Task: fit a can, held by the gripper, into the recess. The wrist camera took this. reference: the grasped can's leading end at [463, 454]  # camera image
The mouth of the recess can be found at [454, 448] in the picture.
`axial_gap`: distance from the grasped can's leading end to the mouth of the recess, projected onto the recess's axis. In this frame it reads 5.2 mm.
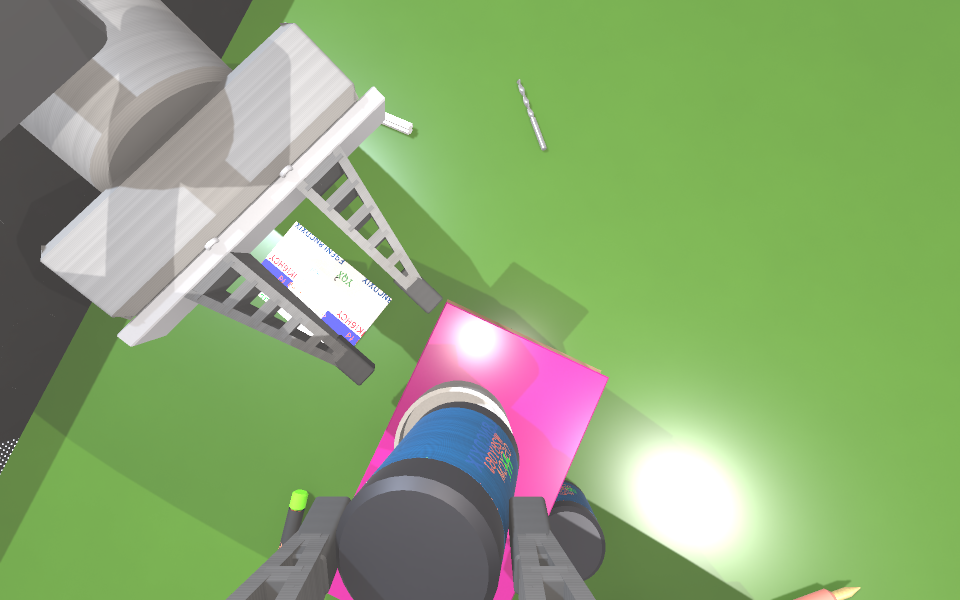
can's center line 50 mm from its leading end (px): [414, 559]
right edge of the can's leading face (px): [513, 458]
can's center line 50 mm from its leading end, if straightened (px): [454, 518]
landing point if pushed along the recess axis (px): [464, 450]
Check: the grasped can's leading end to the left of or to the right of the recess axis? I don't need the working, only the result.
right
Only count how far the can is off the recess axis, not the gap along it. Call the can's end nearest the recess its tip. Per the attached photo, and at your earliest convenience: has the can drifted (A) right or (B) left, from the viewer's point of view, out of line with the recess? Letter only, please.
A
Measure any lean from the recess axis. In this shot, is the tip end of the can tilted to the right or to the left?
It's tilted to the right.
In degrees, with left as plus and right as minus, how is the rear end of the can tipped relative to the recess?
+10°
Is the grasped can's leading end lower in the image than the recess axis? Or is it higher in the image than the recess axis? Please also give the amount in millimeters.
lower, 0.7 mm
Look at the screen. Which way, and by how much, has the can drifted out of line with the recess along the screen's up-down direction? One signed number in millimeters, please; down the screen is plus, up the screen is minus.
+0.7 mm
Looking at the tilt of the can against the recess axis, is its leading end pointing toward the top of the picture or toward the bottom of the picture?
up
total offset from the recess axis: 3.4 mm
